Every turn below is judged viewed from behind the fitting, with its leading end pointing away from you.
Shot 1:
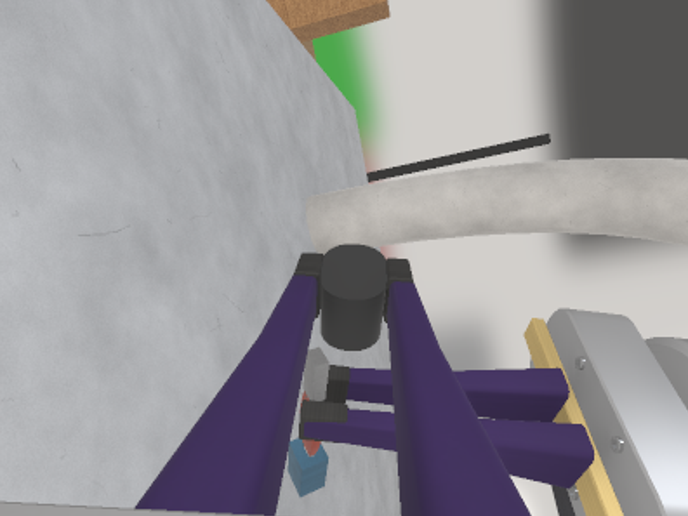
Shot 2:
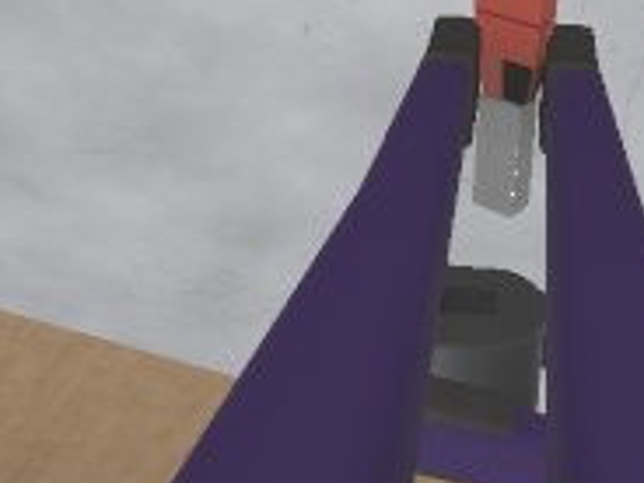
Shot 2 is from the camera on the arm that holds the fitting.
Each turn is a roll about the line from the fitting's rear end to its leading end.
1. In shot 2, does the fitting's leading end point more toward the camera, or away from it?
Away
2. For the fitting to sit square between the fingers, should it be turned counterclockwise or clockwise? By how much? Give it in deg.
Counterclockwise, 31 degrees
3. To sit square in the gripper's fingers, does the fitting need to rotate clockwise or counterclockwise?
Counterclockwise
